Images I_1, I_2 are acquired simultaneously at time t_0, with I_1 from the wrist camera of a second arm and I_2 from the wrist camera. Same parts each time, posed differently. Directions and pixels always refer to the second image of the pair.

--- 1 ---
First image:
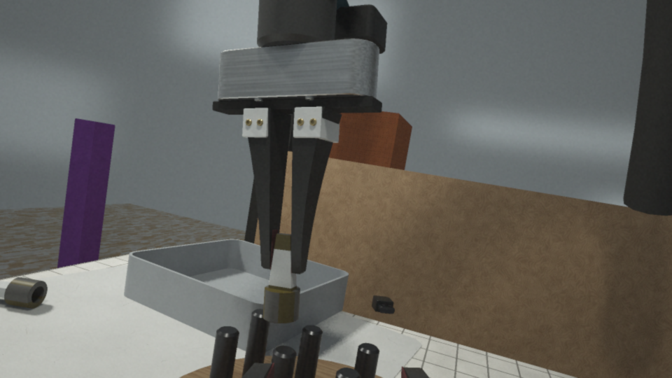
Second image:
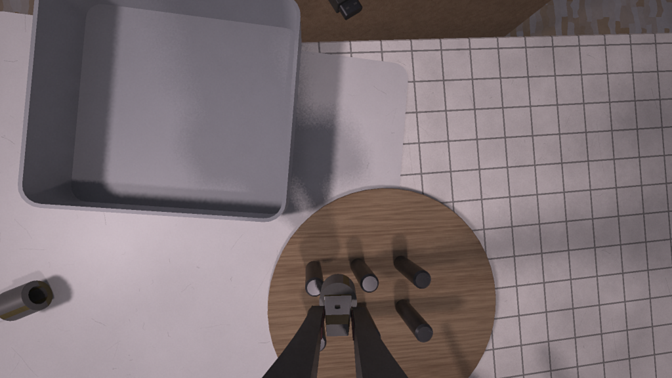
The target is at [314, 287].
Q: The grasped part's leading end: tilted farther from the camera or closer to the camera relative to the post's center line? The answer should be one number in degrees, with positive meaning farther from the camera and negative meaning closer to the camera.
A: 1.4
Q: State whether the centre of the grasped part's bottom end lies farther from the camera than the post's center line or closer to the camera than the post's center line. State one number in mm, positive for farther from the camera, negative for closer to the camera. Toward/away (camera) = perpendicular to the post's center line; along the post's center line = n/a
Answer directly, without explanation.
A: 4.7
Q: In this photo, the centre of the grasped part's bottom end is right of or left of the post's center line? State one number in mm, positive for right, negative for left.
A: 14.1
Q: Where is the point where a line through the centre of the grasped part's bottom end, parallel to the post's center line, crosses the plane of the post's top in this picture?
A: [338, 289]

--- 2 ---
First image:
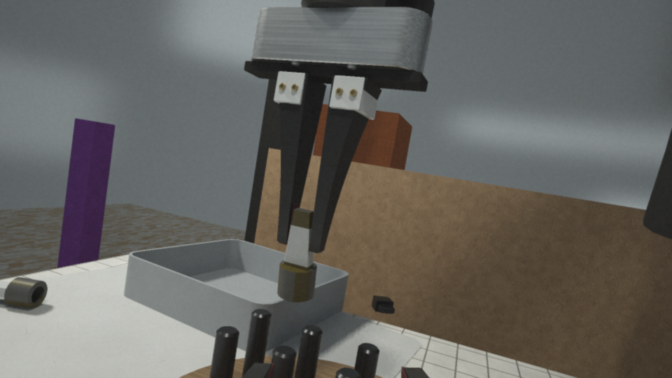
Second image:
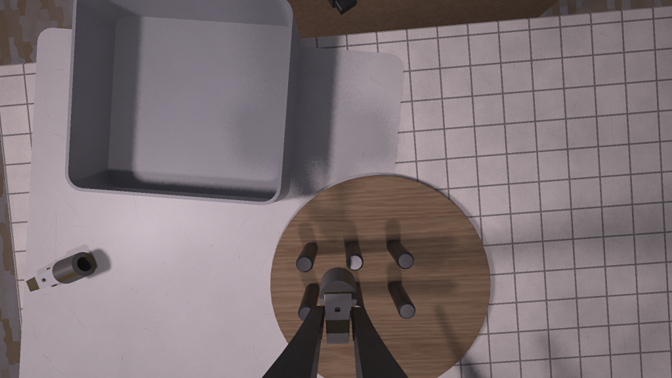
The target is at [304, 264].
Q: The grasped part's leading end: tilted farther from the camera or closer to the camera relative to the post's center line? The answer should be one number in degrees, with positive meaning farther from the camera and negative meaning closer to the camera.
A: -7.9
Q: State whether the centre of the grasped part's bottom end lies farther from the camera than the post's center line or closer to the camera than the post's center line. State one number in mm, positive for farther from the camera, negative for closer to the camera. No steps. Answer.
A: 0.7
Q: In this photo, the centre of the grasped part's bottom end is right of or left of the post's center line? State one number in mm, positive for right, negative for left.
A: 24.8
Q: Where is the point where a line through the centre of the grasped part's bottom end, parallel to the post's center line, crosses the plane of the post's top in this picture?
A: [338, 272]

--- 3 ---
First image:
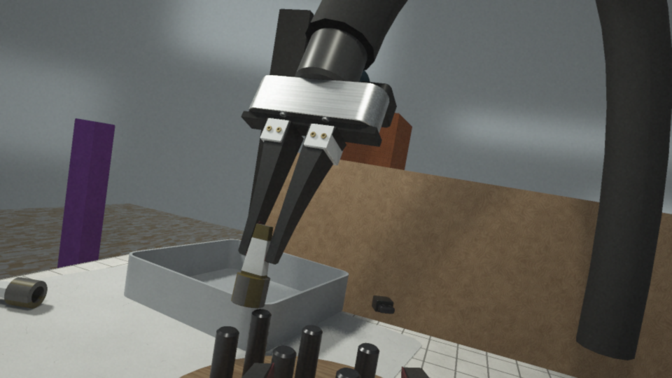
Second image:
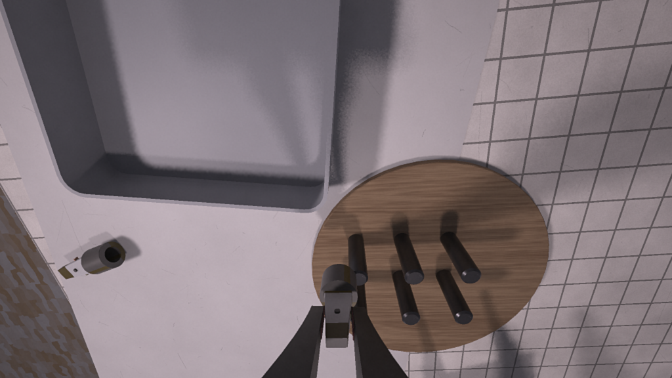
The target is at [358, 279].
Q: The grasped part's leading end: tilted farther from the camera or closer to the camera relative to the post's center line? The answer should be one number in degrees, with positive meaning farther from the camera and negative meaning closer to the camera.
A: 7.8
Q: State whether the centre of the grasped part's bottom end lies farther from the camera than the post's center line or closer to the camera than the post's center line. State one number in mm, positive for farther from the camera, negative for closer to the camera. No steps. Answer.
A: -2.1
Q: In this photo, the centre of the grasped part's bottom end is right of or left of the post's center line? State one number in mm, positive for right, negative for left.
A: -12.2
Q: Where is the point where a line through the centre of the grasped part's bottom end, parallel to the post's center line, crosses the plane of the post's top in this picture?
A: [339, 277]

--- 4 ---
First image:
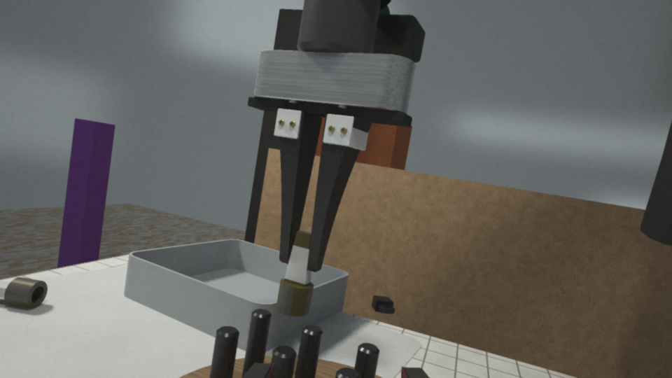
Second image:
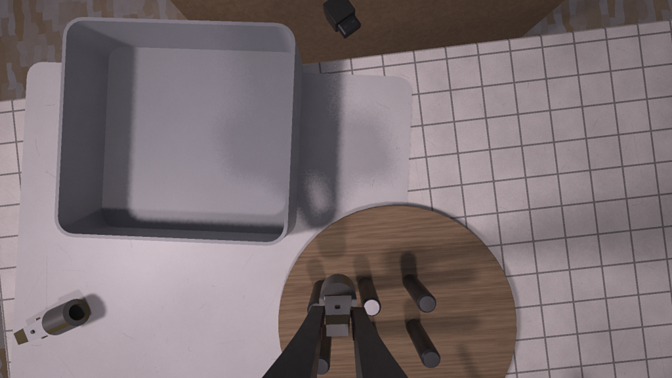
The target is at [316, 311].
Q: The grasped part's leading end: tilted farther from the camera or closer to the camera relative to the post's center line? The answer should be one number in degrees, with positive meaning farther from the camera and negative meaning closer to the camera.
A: 0.0
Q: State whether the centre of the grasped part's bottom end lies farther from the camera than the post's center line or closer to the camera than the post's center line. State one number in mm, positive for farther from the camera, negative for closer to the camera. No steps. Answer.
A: -15.5
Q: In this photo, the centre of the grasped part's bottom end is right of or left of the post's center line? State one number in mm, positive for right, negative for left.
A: 12.3
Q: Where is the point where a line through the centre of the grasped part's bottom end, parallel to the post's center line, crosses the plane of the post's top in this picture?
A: [338, 289]

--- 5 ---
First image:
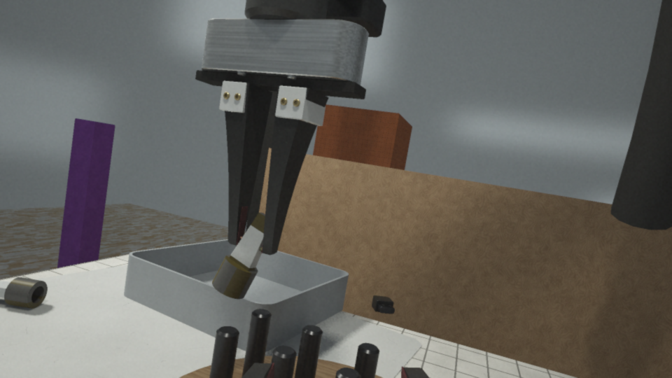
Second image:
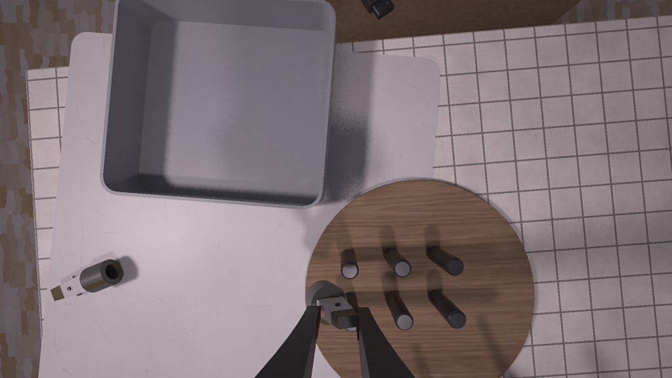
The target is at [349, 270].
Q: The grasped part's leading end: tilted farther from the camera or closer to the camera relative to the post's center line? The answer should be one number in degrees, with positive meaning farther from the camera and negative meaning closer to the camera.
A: 8.6
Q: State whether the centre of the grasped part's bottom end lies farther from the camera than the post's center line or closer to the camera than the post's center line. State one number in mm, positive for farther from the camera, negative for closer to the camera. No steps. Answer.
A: 14.4
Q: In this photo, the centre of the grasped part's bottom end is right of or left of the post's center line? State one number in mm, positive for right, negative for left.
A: -17.3
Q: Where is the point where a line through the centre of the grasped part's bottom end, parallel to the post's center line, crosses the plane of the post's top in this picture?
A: [323, 291]
